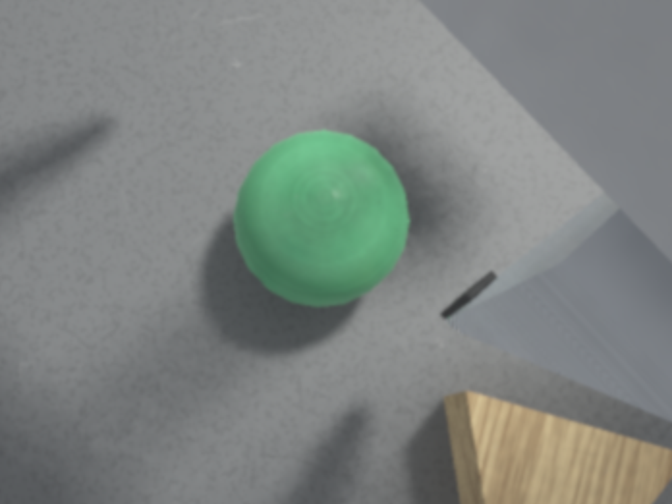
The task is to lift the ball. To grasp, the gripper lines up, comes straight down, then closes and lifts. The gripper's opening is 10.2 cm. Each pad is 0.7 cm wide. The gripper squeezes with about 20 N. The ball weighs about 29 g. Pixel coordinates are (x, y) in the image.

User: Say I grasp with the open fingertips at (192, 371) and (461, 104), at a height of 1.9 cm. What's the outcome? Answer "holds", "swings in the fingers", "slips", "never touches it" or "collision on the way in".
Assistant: holds
